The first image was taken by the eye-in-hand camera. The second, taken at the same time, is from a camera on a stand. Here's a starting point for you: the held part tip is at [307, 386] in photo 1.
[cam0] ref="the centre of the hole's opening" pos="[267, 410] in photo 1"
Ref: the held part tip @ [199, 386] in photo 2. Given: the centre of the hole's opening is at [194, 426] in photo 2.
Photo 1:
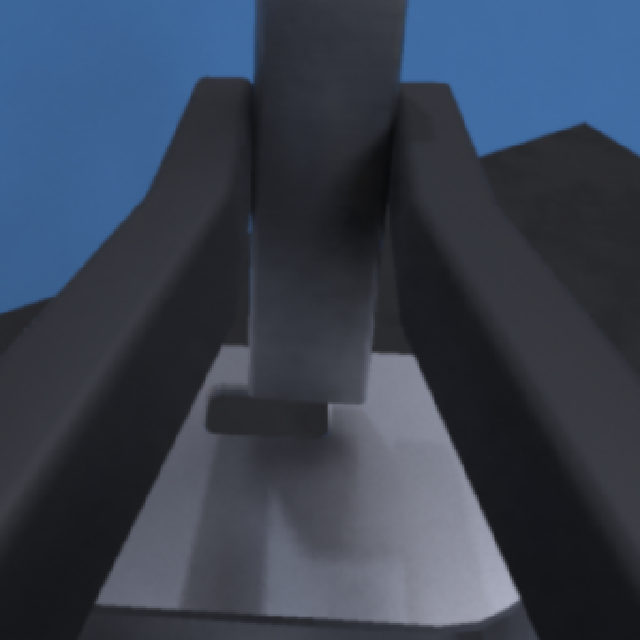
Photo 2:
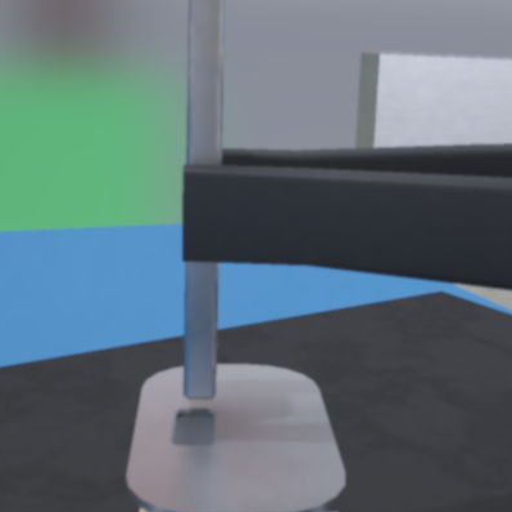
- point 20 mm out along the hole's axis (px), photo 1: [268, 328]
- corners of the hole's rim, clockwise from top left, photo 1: [210, 385], [328, 391], [328, 436], [203, 430]
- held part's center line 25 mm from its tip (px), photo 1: [313, 276]
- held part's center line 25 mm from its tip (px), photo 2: [201, 293]
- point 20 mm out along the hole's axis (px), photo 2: [195, 352]
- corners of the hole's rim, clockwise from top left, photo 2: [176, 409], [213, 409], [213, 444], [173, 444]
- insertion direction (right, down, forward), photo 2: [-0.05, 0.96, 0.28]
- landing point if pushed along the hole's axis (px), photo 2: [199, 415]
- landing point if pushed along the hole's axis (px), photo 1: [306, 418]
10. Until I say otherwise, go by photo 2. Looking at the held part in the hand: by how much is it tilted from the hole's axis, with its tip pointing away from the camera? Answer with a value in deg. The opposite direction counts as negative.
-1
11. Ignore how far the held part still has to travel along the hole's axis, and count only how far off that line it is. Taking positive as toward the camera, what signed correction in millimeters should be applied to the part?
+7.1 mm
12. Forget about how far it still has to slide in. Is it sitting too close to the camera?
No
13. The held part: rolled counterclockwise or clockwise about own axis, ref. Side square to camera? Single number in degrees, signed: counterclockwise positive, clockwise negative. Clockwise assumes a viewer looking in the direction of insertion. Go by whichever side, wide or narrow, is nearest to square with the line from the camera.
0
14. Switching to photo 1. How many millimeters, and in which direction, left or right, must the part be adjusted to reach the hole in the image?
7.0 mm, left
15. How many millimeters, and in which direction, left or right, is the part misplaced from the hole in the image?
7.0 mm, right
